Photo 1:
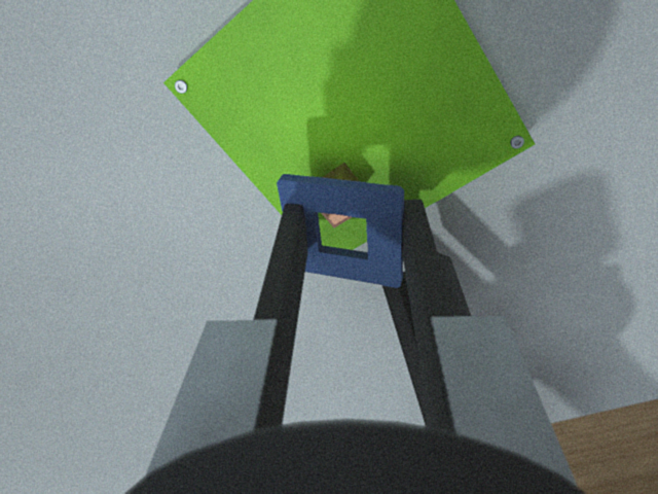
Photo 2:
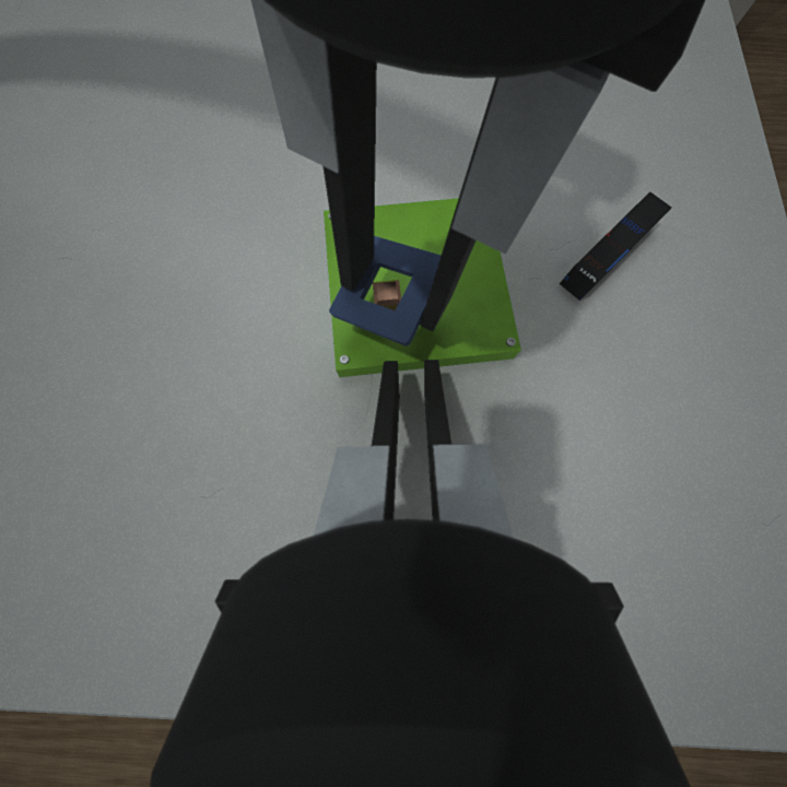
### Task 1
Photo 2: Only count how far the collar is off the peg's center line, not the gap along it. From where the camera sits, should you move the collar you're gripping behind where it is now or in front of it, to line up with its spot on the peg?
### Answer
Behind

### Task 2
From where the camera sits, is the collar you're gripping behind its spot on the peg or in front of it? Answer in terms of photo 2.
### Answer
In front

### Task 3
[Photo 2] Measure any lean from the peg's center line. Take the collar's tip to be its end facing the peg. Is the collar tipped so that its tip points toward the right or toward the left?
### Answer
Its tip points toward the right.

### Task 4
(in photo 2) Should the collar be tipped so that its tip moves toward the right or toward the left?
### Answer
Its tip should move toward the left.

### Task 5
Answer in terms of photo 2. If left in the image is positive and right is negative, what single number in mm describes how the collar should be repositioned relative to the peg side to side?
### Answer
+0.9 mm

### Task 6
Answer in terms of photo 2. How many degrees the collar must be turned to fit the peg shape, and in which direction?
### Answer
34° counterclockwise

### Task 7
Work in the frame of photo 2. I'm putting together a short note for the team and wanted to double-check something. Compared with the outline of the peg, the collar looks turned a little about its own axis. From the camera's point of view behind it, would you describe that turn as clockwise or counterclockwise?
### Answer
Clockwise
